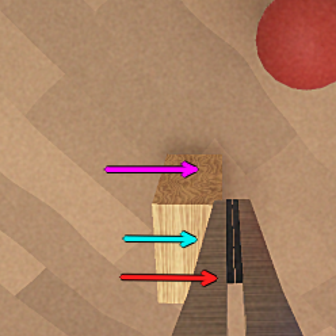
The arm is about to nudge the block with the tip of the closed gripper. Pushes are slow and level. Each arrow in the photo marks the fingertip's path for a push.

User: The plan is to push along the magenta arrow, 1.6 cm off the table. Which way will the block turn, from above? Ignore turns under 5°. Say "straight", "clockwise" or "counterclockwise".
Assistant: clockwise
